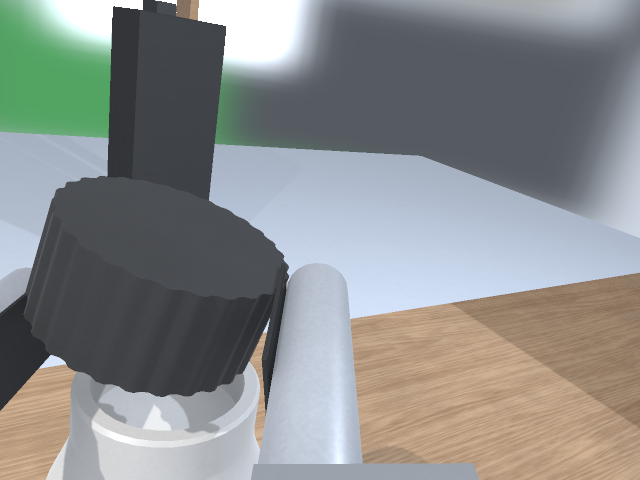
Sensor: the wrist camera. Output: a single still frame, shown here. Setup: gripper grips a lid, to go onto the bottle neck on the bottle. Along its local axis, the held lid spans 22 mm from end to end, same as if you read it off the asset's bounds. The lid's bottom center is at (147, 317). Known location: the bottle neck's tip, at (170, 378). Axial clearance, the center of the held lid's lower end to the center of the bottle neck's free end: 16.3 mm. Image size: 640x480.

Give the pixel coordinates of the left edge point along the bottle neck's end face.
(76, 378)
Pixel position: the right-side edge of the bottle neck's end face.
(256, 378)
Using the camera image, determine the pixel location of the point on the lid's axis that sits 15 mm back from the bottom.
(170, 258)
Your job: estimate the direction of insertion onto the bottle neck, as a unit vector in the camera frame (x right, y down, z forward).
[-0.17, 0.93, 0.34]
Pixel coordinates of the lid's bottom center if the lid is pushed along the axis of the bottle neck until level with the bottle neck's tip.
(143, 380)
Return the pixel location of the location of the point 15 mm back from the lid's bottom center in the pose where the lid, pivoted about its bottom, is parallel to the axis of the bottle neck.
(151, 253)
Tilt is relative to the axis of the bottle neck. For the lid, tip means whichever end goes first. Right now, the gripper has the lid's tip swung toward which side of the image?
Left
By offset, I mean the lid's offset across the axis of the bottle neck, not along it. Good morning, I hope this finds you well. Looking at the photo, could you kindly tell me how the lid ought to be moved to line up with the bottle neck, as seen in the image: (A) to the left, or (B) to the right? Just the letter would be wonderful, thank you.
B
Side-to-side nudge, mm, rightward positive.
5.9 mm
